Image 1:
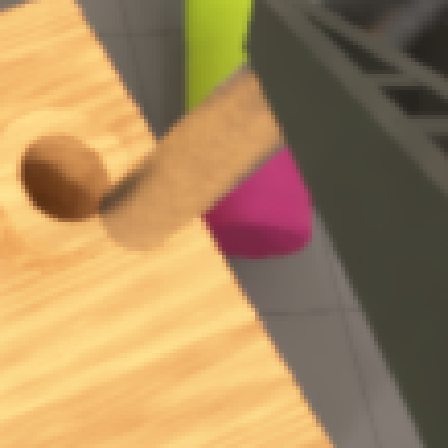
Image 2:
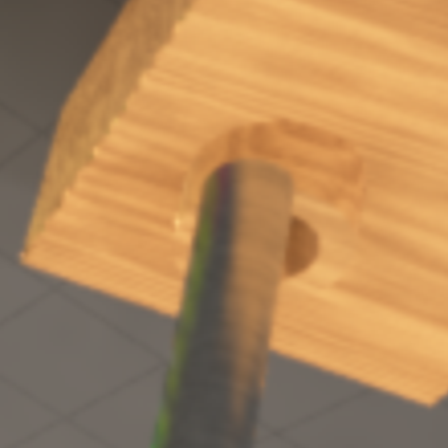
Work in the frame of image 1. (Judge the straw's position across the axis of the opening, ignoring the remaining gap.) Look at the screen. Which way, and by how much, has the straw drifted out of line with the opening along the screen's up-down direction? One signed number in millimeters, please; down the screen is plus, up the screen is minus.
+5.6 mm

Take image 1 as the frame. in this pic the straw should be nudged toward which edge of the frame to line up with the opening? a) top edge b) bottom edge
a

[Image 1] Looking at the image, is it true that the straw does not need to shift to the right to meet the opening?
Yes

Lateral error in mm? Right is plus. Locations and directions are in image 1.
9.0 mm

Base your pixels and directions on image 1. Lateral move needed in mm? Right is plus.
-9.0 mm
